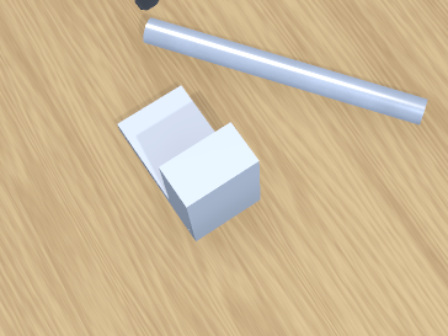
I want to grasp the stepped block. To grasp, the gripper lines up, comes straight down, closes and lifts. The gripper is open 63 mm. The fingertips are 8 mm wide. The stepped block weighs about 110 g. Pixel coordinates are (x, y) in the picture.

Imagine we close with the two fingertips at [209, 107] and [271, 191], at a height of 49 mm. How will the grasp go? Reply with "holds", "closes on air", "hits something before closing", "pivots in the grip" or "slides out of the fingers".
holds
